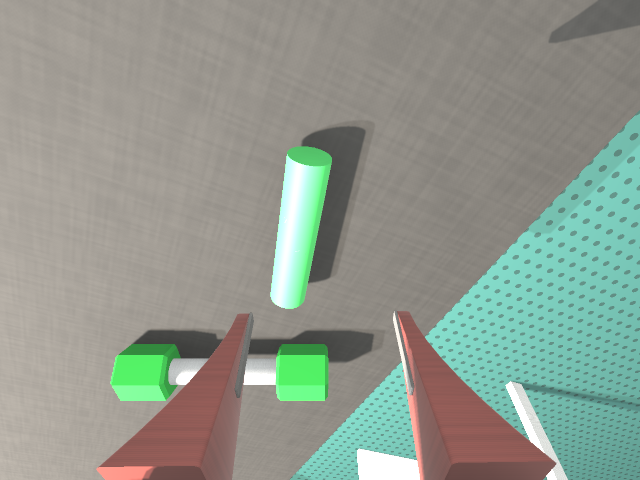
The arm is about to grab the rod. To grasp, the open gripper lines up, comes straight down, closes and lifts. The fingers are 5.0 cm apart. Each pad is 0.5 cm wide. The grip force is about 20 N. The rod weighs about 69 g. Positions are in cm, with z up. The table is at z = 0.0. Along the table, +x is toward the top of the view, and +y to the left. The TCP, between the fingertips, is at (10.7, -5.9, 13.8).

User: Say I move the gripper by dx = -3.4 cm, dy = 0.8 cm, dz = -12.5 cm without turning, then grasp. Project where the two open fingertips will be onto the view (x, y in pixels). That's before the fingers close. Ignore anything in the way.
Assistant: (273, 210) and (346, 209)

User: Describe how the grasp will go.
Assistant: It's held firmly, and lifts cleanly.
